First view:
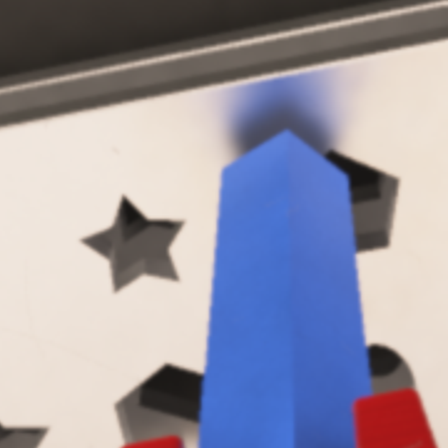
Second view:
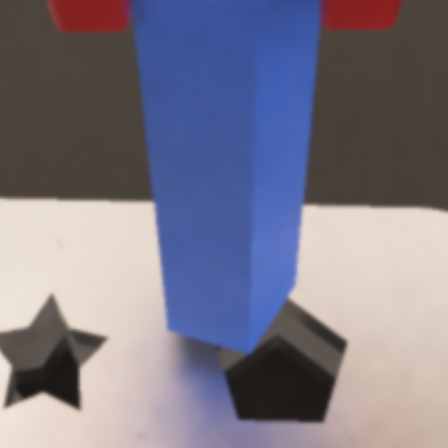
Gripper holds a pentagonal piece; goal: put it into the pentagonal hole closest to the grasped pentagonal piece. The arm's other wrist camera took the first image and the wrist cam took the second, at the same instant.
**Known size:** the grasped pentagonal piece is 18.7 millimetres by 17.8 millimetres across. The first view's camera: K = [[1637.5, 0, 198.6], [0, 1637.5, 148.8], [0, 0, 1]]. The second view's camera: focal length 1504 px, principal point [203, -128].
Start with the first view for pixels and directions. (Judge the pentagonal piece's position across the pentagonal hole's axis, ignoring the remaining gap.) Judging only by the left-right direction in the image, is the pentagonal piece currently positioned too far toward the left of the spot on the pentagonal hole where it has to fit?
Yes
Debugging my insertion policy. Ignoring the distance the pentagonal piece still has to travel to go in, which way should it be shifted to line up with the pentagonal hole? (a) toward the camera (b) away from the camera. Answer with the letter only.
b
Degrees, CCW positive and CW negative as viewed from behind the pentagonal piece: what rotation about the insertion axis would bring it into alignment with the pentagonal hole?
15°
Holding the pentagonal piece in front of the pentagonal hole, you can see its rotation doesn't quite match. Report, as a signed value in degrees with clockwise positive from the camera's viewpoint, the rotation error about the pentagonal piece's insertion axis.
+15 degrees
